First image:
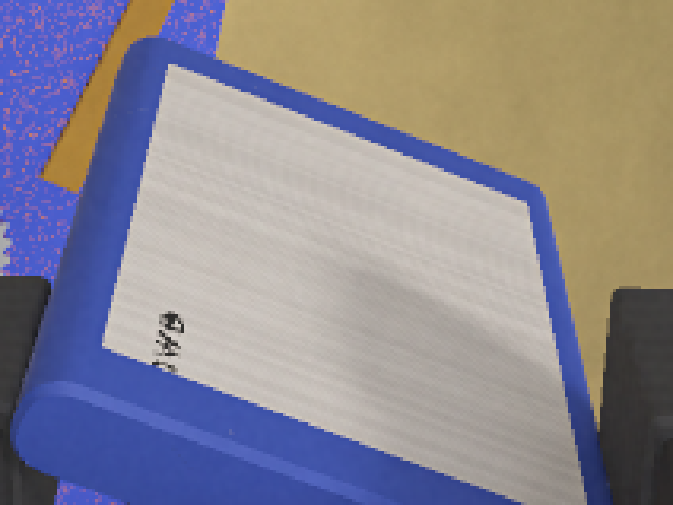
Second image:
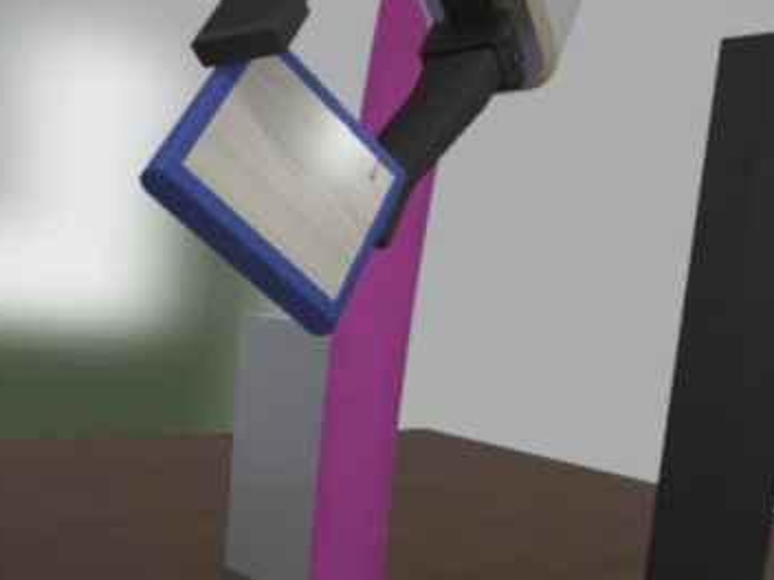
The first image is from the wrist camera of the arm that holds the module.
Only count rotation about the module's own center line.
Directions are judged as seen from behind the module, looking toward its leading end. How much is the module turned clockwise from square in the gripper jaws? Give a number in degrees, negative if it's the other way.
22

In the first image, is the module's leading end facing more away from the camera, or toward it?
away

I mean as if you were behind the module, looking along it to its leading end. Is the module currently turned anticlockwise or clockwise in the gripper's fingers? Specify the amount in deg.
22° clockwise

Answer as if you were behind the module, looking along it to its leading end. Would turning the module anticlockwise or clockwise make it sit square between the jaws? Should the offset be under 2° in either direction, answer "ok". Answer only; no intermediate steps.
anticlockwise

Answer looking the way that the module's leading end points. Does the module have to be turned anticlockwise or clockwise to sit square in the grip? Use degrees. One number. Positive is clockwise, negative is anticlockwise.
-22
